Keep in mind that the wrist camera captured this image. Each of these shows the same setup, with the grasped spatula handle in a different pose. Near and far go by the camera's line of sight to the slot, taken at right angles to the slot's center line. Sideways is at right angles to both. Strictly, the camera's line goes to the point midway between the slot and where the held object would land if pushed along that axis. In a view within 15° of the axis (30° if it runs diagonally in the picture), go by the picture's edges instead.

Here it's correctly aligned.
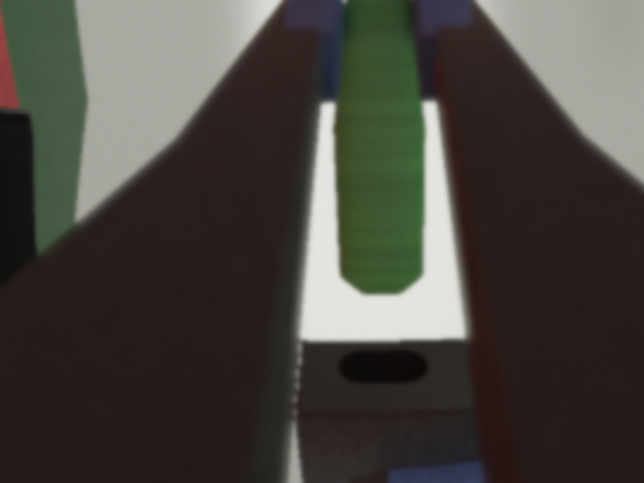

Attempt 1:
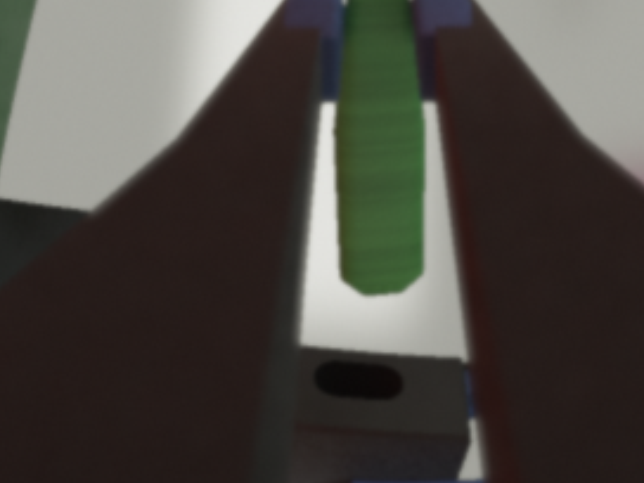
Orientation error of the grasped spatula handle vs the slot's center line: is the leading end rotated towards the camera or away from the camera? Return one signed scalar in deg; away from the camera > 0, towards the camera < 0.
-4
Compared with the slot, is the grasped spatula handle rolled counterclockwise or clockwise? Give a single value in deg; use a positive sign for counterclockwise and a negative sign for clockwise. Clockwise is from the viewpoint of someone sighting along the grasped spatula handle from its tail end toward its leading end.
8
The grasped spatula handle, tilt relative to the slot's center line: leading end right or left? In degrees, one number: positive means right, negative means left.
9

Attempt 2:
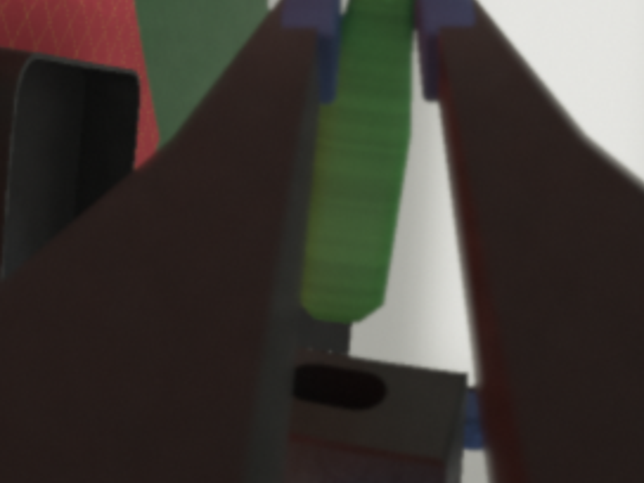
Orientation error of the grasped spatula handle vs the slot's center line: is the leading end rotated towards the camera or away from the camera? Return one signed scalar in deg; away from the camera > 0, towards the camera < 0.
-11
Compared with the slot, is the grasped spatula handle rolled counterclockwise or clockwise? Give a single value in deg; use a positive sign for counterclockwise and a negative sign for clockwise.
14
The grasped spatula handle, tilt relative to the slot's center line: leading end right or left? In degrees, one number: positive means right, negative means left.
-9

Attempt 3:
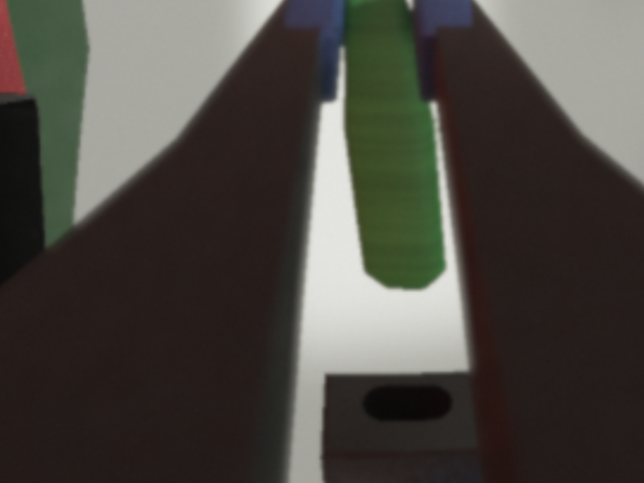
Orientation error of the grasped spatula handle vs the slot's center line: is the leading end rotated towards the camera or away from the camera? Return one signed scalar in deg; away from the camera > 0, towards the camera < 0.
-2
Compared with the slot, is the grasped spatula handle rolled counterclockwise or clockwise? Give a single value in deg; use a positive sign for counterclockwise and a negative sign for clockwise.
-10
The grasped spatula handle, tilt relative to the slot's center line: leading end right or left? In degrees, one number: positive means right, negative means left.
5

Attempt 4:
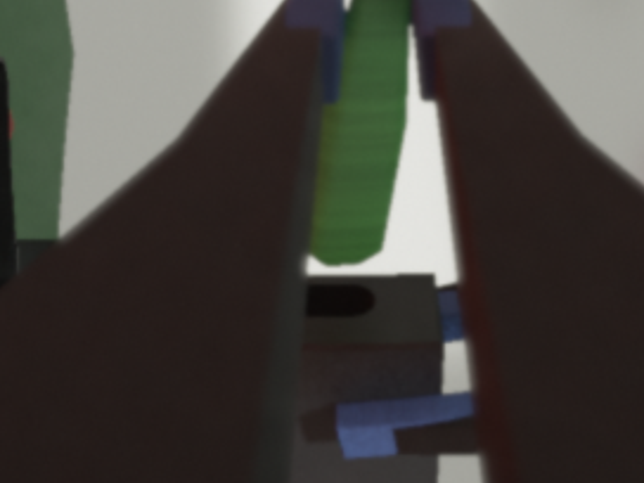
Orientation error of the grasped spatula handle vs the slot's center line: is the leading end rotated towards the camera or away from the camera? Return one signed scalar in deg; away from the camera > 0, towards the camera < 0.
6
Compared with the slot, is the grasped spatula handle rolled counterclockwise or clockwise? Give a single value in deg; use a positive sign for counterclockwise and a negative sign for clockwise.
12
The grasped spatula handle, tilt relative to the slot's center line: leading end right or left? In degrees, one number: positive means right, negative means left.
-7

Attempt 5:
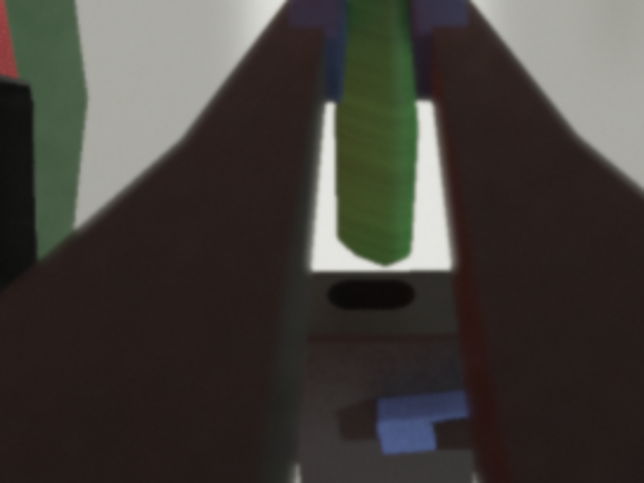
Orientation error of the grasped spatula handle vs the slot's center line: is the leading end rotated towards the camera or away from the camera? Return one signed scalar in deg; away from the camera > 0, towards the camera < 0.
11
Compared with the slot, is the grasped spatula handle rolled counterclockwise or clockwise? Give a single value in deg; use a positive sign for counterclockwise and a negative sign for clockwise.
-27
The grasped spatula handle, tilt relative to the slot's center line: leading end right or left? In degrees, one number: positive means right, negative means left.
-1

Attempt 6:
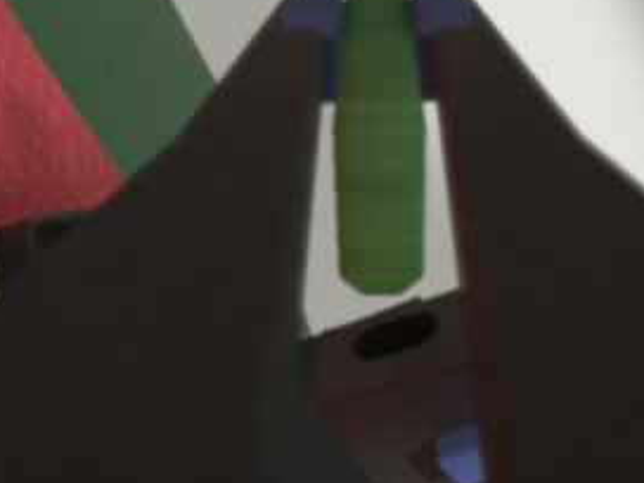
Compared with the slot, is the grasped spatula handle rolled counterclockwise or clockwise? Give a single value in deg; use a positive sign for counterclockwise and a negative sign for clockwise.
0
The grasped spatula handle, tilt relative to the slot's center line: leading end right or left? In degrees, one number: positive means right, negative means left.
-22

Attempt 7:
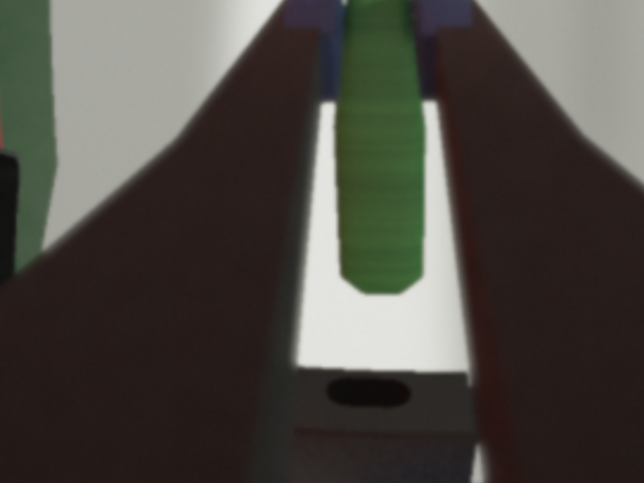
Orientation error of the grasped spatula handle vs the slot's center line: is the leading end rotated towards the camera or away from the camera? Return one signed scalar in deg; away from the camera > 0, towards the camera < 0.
6
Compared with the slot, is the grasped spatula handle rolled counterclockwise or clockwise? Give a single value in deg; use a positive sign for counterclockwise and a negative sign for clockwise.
-2
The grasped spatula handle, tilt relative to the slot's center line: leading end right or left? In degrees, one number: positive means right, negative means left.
3
